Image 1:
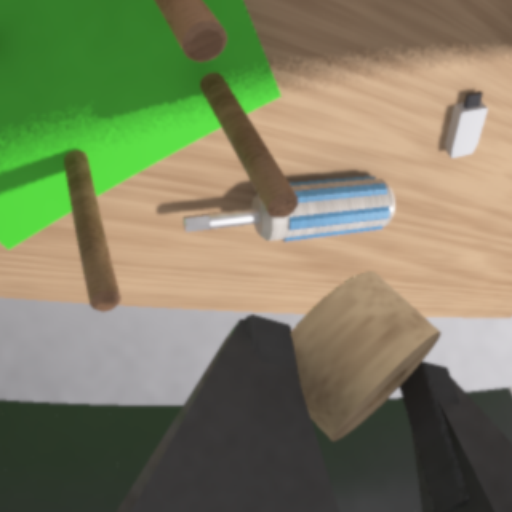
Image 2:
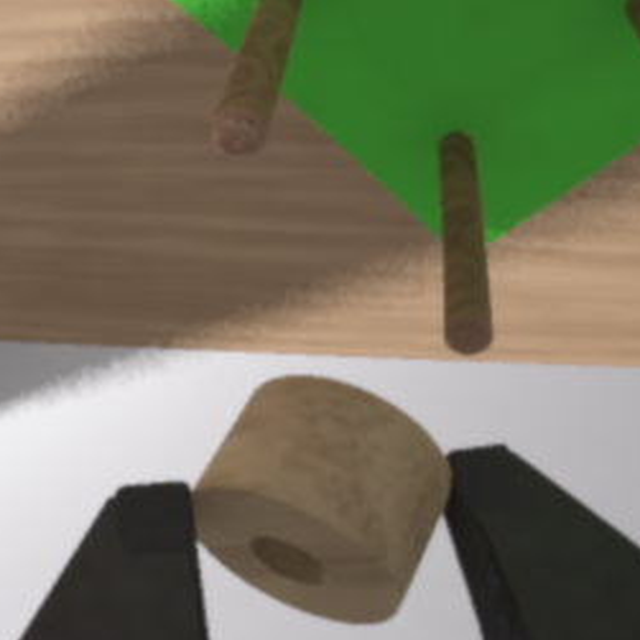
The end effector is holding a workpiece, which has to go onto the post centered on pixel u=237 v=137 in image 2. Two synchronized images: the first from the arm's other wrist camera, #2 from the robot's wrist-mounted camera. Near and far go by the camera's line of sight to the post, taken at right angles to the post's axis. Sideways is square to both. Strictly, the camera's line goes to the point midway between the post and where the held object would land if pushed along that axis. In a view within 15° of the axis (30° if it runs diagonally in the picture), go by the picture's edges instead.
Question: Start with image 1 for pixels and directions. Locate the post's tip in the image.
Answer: (285, 209)
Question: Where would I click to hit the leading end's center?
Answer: (325, 325)
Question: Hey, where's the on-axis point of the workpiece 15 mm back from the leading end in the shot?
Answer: (388, 387)
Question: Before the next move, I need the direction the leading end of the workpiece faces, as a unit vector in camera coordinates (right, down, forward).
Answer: [-0.64, -0.63, 0.43]
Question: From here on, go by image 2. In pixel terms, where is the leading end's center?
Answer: (348, 449)
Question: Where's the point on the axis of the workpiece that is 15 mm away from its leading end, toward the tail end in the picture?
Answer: (288, 561)
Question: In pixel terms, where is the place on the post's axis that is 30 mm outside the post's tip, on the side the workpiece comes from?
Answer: (195, 271)
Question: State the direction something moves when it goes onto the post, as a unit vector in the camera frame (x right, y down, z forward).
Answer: [0.21, -0.68, 0.70]
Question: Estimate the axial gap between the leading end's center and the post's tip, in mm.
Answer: 44 mm
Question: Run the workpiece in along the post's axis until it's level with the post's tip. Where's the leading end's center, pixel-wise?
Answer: (369, 213)
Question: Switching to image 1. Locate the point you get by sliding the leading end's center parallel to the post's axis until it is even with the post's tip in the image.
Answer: (237, 161)
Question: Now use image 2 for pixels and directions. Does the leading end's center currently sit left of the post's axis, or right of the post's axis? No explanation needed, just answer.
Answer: right
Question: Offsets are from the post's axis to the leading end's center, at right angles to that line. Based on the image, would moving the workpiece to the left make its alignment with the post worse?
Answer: No
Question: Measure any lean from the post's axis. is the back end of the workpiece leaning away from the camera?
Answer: yes
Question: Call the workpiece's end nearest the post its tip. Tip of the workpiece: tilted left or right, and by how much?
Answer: Right by 17°
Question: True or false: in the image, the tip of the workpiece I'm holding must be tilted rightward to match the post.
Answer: False
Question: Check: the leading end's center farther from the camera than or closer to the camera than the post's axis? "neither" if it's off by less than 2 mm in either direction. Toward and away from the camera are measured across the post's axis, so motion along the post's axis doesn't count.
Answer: farther
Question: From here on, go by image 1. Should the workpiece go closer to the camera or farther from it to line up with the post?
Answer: Farther
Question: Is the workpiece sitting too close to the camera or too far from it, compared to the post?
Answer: Too close
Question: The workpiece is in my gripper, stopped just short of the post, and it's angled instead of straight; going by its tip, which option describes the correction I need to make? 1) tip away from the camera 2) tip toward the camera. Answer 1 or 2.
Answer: 1
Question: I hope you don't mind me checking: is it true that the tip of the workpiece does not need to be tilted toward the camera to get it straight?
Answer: Yes
